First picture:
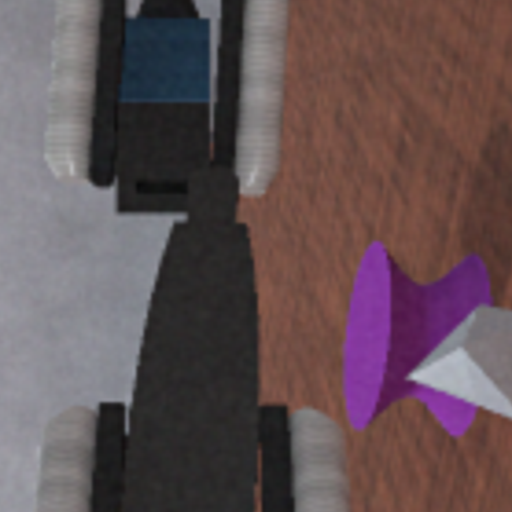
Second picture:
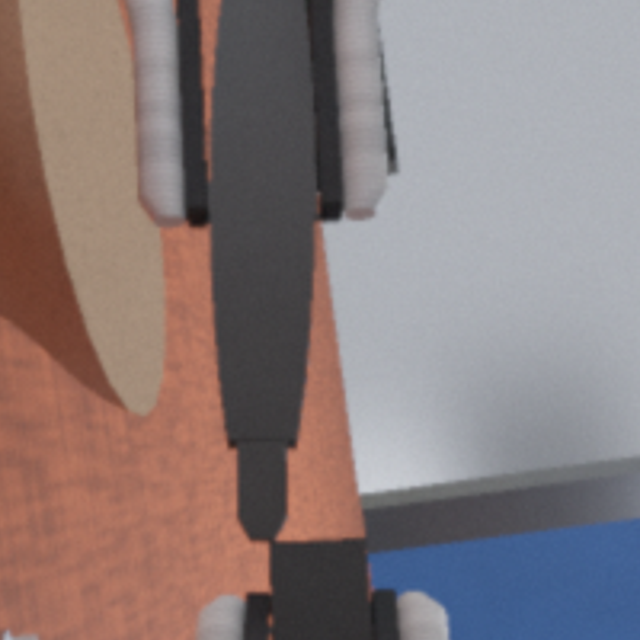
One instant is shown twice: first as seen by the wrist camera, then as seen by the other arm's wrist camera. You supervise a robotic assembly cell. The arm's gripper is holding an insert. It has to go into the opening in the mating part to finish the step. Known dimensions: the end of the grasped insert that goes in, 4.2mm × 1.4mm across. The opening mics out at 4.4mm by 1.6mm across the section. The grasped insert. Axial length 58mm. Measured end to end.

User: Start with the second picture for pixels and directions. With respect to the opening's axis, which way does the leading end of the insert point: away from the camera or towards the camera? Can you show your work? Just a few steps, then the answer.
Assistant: Leading end at [262, 540]
50 mm back along its center line: [262, 20]
If it were straight, that would be at [235, 9]
The difference has a component of 11.1 px away from the camera
At about 6.14 px/mm, that's 11.1 / 6.14 = 1.8 mm
Its tail end leans asin(1.8 / 50) = 2° that way, so its leading end points towards the camera
Answer: towards
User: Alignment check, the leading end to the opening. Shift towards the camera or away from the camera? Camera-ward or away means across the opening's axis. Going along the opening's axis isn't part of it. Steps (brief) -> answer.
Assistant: The second picture: leading end at [262, 540], opening at [316, 547]
The first picture: leading end at [215, 169], opening at [162, 189]
Let g be the gap along the axis, d the offset away from the second picture's camera, and s the offset to the right in the second picture
s ≈ -4.5 mm
In the second picture it looks 0.9 mm out along the axis: 0.97 g - 0.25 d = 0.9
In the first picture it looks -1.9 mm out along the axis: 0.6 g + 0.8 d = -1.9
Solving: g = 0.3 mm, d = -2.6 mm
Answer: away
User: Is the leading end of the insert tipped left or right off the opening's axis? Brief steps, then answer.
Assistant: Leading end at [262, 540]
50 mm back along its center line: [262, 20]
If it were straight, that would be at [235, 9]
The difference has a component of 26.5 px right
At about 10.94 px/mm, that's 26.5 / 10.94 = 2.4 mm
Its tail end leans asin(2.4 / 50) = 3° that way, so its leading end points left
Answer: left
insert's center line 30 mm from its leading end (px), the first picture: [195, 419]
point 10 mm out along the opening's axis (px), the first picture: [160, 262]
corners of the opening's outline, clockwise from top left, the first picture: [136, 181], [188, 182], [188, 197], [136, 196]
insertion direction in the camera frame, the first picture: [0.04, -0.66, 0.75]
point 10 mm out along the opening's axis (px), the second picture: [309, 435]
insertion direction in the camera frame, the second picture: [0.06, 0.96, -0.27]
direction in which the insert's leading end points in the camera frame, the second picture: [0.01, 0.95, -0.31]
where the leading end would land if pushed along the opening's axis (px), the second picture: [262, 543]
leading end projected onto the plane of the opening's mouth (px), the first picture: [215, 167]
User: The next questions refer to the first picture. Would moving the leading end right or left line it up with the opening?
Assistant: left
